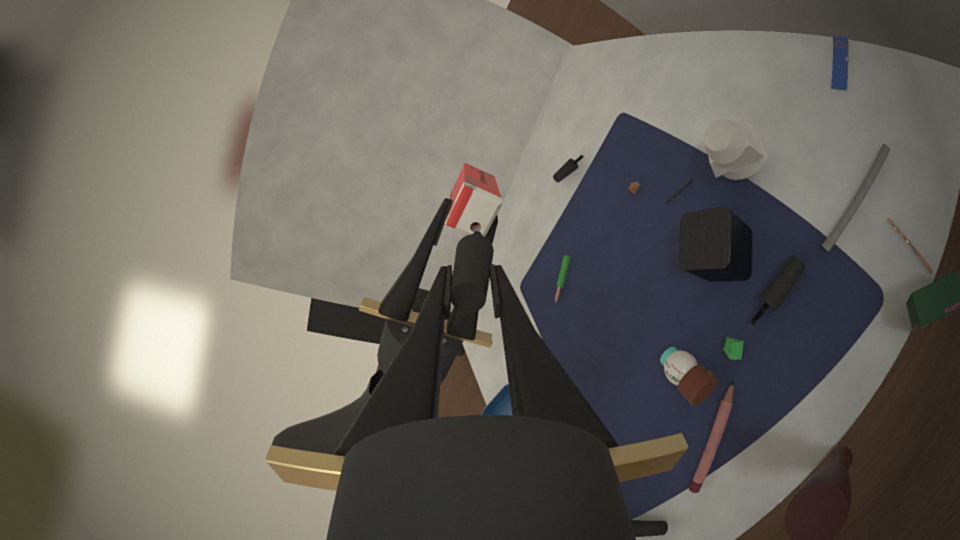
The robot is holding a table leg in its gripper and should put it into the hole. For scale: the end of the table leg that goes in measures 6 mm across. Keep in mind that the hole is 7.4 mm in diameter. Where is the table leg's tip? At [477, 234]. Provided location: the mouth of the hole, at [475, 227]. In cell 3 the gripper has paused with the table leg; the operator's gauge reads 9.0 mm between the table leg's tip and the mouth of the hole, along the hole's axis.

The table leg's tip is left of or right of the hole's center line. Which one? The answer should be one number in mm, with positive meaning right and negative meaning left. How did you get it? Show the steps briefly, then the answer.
Tip at [477, 234], hole at [475, 227]
Gap along the axis ≈ 9.0 mm
Pushed straight in, it lands at [476, 229]
Its miss has a component of 1.2 px right
Scale that way ≈ 1.53 px/mm
Offset = 1.2 / 1.53 = 0.8 mm
Answer: 0.8

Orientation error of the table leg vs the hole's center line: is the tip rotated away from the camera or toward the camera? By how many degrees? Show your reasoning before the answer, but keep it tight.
Tip at [477, 234]
50 mm back along its center line: [471, 274]
If it were straight, that would be at [480, 274]
The difference has a component of 1.0 px toward the camera
At about 1.71 px/mm, that's 1.0 / 1.71 = 0.6 mm
Its tail end leans asin(0.6 / 50) = 1° that way, so its tip points away from the camera
Answer: 1 degree away

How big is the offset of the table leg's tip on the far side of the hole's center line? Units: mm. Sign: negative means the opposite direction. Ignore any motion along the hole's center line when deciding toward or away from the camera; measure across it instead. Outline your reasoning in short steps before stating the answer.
Tip at [477, 234], hole at [475, 227]
Gap along the axis ≈ 9.0 mm
Pushed straight in, it lands at [476, 229]
Its miss has a component of 2.3 px away from the camera
Scale that way ≈ 1.41 px/mm
Offset = 2.3 / 1.41 = 1.6 mm
Answer: 1.6

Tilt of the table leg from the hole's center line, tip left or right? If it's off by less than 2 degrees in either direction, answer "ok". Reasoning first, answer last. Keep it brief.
Tip at [477, 234]
50 mm back along its center line: [471, 274]
If it were straight, that would be at [480, 274]
The difference has a component of 8.4 px left
At about 1.98 px/mm, that's 8.4 / 1.98 = 4.2 mm
Its tail end leans asin(4.2 / 50) = 5° that way, so its tip points right
Answer: Right
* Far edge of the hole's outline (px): [475, 232]
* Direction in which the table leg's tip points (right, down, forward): [0.05, -0.49, 0.87]
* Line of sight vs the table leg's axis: 23 degrees
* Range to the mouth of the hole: 22.7 cm
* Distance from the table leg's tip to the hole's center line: 1.8 mm
